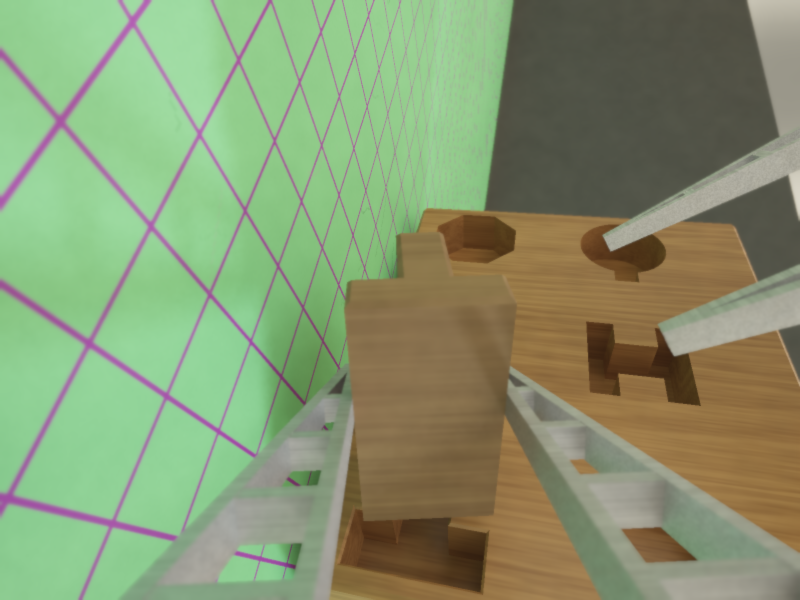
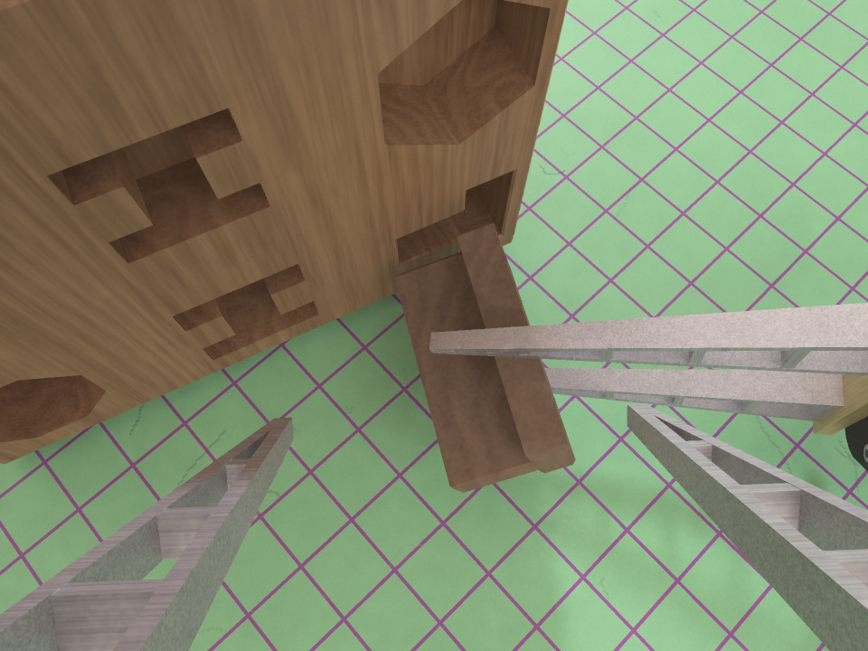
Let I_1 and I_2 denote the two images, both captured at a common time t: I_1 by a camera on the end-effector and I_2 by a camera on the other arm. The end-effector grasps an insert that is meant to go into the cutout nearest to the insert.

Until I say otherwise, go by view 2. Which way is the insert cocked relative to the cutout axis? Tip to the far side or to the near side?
far side
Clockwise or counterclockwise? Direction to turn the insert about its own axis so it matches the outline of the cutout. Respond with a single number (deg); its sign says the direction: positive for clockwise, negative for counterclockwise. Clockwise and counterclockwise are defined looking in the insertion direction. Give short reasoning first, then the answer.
Across its tip, its midline runs from x=402, y=280 to x=498, y=245
Matched to the cutout, that would run from x=400, y=274 to x=498, y=251
So it's rolled about 15° counterclockwise
So: 15
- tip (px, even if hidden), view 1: x=423, y=469
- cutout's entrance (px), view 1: x=421, y=507
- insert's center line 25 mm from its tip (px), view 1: x=424, y=405
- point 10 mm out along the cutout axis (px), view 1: x=419, y=491
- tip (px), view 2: x=449, y=263
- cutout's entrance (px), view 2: x=454, y=229
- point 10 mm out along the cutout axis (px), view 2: x=468, y=254
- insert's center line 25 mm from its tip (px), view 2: x=471, y=334
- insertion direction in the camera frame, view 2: [-0.44, -0.84, 0.32]
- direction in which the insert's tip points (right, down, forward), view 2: [-0.25, -0.90, 0.36]
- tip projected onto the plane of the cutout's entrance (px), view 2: x=435, y=237
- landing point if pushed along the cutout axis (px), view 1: x=425, y=486
